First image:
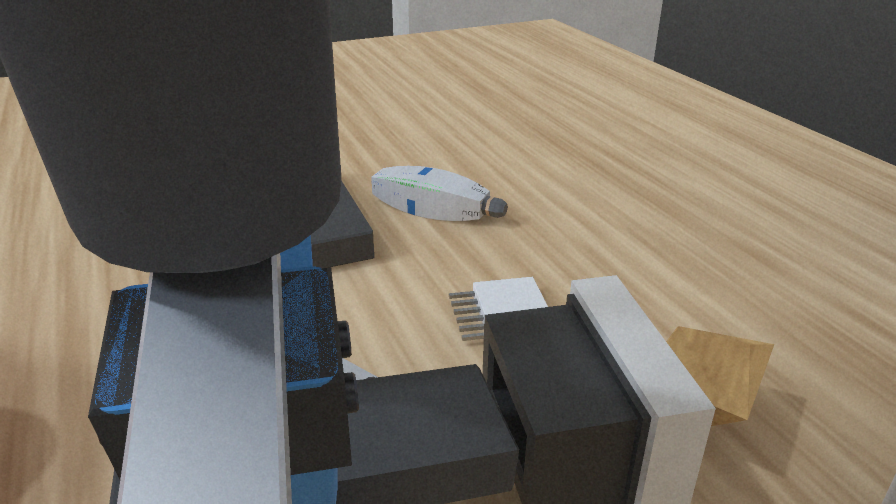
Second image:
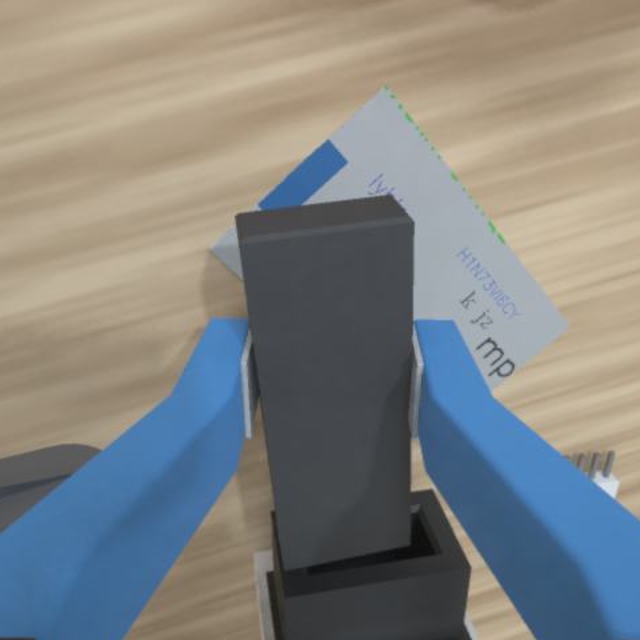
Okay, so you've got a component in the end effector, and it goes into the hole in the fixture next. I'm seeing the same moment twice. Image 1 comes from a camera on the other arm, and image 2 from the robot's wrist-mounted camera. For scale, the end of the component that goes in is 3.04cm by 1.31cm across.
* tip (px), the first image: (495, 423)
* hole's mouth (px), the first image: (504, 410)
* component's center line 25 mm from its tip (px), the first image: (395, 439)
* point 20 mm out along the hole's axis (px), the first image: (427, 422)
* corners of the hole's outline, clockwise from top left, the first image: (489, 348), (525, 435), (521, 480), (488, 390)
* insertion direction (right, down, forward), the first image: [0.98, -0.10, 0.19]
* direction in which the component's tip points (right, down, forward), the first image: [0.96, -0.08, 0.28]
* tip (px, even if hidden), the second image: (342, 538)
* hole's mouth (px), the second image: (366, 537)
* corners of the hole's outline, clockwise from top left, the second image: (298, 525), (417, 508), (436, 550), (308, 571)
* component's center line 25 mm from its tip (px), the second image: (337, 462)
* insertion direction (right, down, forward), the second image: [-0.01, 0.90, 0.43]
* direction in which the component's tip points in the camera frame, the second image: [0.05, 0.86, 0.50]
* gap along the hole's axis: 4 mm
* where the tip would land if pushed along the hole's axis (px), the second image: (342, 551)
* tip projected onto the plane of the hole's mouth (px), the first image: (512, 421)
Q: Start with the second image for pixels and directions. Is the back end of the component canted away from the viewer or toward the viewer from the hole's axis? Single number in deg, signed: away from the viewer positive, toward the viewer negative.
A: -4
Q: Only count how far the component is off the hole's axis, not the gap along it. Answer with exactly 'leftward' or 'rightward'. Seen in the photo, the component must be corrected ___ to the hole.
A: rightward
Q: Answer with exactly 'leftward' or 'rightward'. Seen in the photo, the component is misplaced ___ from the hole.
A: leftward
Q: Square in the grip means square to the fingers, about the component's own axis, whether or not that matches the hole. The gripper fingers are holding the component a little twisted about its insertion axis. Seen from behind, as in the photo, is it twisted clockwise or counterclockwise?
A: Counterclockwise
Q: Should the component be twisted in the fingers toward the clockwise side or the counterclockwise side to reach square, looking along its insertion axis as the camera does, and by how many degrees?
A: the clockwise side, 12 degrees
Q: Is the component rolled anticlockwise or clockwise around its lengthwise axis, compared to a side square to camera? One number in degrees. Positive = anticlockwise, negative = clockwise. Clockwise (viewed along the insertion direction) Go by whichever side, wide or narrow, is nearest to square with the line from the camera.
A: 9
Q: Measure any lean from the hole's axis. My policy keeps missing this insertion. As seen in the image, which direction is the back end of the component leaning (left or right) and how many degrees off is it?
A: Left, 3 degrees
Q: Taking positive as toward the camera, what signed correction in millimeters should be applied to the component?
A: -5 mm
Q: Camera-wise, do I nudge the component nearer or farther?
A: farther
